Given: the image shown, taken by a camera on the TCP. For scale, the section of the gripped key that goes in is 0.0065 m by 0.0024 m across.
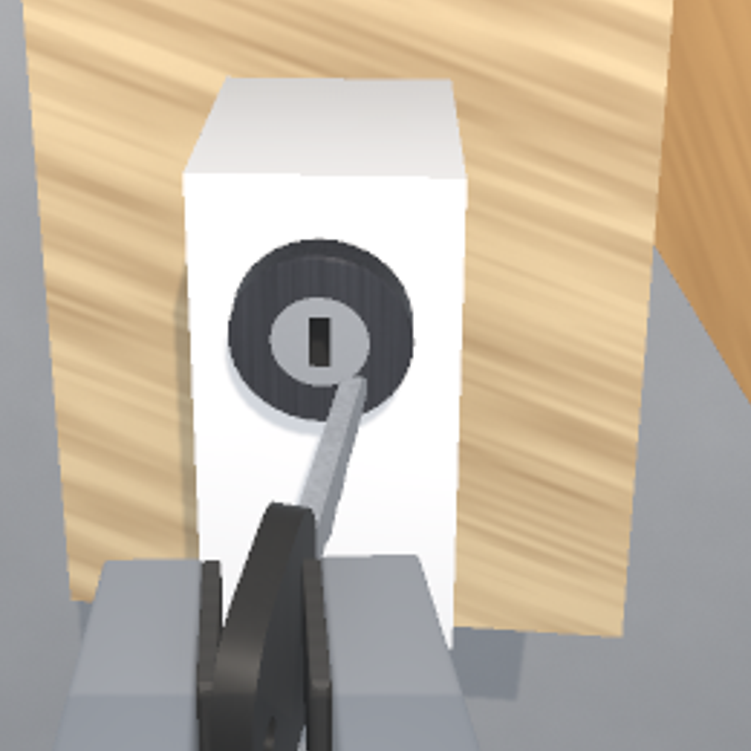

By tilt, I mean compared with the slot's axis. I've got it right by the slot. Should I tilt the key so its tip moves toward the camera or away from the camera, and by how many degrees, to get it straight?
Tip away from the camera, 3°
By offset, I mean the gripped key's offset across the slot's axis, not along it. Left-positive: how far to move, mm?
4.9 mm
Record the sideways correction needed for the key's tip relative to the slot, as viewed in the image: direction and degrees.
Left, 8°
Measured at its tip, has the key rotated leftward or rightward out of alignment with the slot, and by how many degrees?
Rightward, 8°
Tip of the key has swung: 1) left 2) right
2
